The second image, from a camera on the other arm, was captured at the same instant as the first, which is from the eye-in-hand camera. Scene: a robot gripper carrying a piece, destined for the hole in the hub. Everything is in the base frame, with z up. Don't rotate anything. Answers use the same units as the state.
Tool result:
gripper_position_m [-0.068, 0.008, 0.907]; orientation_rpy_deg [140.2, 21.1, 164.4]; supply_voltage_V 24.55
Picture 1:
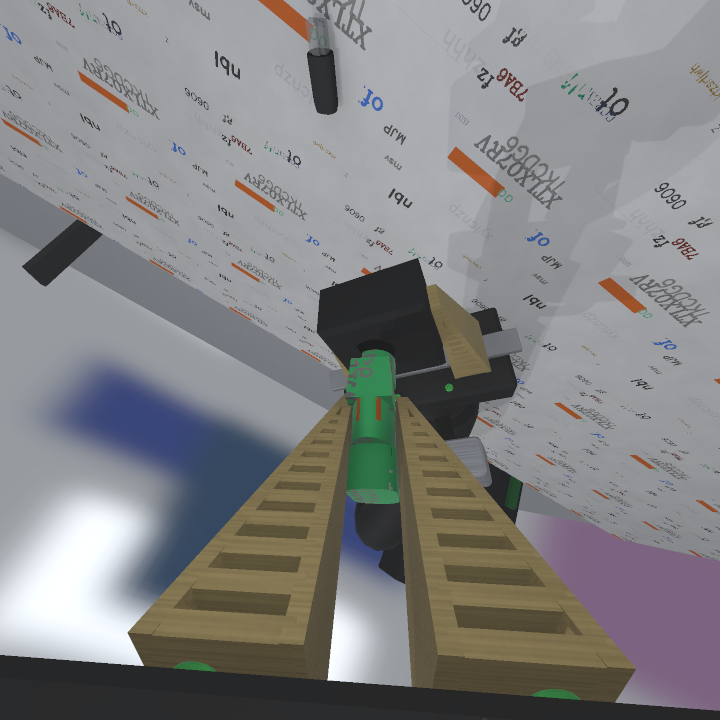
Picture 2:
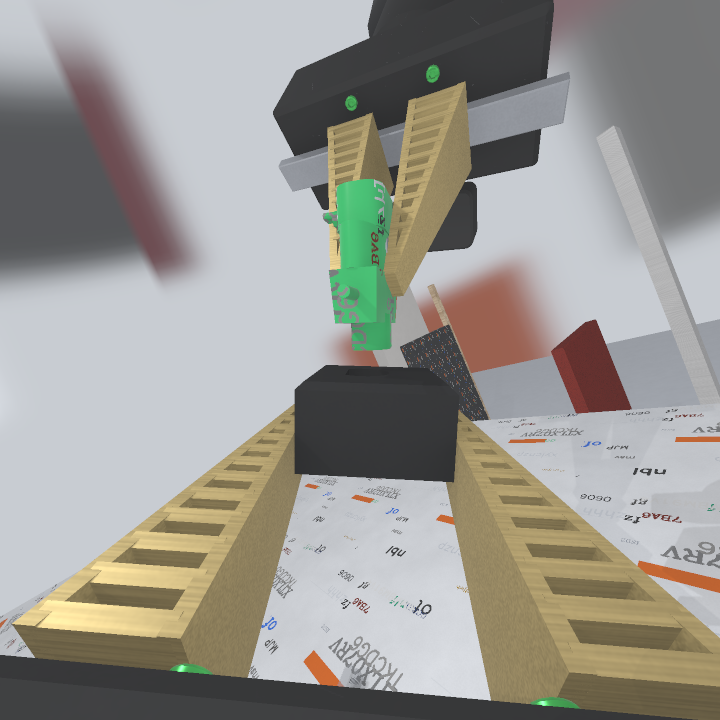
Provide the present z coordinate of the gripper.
0.907 m
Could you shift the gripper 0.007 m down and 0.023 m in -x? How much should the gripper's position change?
[-0.023, 0.000, -0.007]
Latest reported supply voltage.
24.55 V
